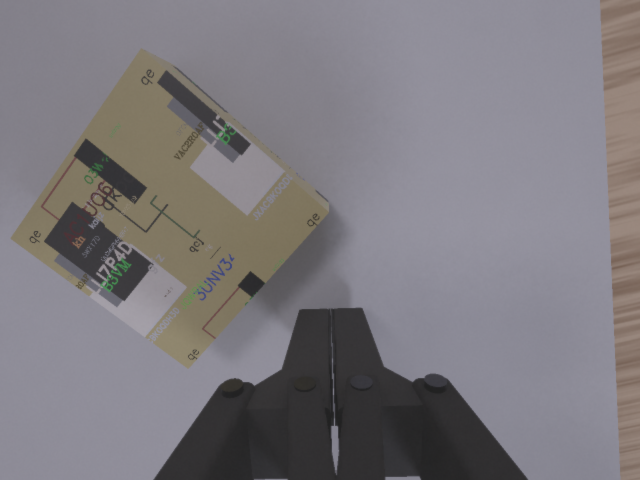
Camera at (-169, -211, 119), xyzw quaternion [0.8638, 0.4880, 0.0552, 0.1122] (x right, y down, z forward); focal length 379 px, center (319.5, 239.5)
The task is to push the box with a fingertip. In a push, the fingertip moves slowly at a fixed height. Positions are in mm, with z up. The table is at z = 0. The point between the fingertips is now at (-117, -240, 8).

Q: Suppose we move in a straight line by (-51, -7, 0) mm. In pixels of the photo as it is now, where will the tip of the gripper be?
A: (221, 209)

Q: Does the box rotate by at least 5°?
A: Yes.
